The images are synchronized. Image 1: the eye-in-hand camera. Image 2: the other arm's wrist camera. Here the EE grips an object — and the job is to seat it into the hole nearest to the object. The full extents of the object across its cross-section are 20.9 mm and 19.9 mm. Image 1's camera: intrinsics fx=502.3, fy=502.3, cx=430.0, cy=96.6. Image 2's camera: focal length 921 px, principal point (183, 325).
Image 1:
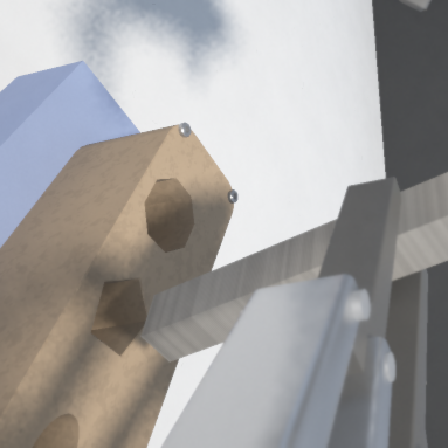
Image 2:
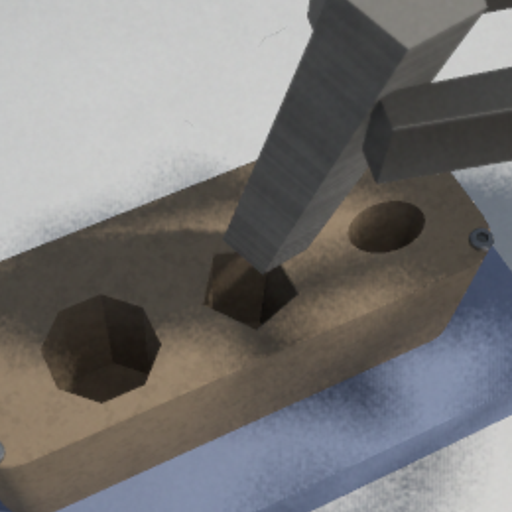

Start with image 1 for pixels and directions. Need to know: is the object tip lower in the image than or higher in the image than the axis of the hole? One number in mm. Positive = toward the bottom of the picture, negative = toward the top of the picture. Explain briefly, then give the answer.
Tip at (170, 324), hole at (122, 313)
Gap along the axis ≈ 17.8 mm
Pushed straight in, it lands at (120, 332)
Its miss has a component of 19.8 px toward the bottom of the picture
Scale that way ≈ 3.29 px/mm
Offset = 19.8 / 3.29 = 6.0 mm
So: 6.0
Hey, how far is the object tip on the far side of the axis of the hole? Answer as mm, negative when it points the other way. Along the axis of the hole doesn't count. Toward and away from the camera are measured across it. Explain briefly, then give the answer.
Image 1: tip at (170, 324), hole at (122, 313)
Image 2: tip at (265, 231), hole at (248, 285)
Let g be the gap along the axis, d the offset away from image 1's camera, and s the offset downward in image 1
s ≈ 6.0 mm
In image 1 it looks 13.2 mm out along the axis: 0.76 g + 0.65 d - 0.01 s = 13.2
In image 2 it looks 2.7 mm across the axis (right is positive): -0.92 d + 0.39 s = 2.7
Solving: g = 17.8 mm, d = -0.4 mm
So: -0.4
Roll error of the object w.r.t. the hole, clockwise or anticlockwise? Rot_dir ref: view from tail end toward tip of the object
clockwise
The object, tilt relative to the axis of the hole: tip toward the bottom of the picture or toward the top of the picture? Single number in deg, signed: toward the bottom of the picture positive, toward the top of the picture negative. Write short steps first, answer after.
Tip at (170, 324)
50 mm back along its center line: (295, 275)
If it were straight, that would be at (317, 300)
The difference has a component of 27.7 px toward the top of the picture
At about 3.51 px/mm, that's 27.7 / 3.51 = 7.9 mm
Its tail end leans asin(7.9 / 50) = 9° that way, so its tip points toward the bottom of the picture
So: 9
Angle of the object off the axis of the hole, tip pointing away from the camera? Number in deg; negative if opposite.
12
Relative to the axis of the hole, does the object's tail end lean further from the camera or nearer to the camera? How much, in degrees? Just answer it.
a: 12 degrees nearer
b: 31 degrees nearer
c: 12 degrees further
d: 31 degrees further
a
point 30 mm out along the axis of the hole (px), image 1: (205, 298)
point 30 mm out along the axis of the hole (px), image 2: (255, 221)
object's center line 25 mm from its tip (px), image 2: (286, 194)
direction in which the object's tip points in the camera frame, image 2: [-0.09, 0.22, 0.97]
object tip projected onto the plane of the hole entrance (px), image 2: (260, 268)
